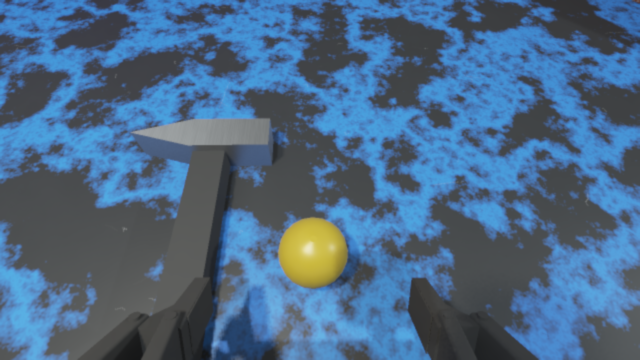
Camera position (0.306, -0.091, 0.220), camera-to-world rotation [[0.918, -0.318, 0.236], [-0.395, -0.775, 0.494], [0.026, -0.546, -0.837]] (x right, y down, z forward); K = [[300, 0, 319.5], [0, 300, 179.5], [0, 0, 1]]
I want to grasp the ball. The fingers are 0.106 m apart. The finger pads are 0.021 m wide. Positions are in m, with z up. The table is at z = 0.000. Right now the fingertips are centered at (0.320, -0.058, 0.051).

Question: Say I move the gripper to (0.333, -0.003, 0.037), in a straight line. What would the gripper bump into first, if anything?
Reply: Nothing

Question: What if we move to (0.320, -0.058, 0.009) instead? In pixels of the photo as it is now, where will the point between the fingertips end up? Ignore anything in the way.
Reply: (311, 308)

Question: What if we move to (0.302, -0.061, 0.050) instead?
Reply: (281, 314)

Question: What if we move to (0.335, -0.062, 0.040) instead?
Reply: (337, 295)
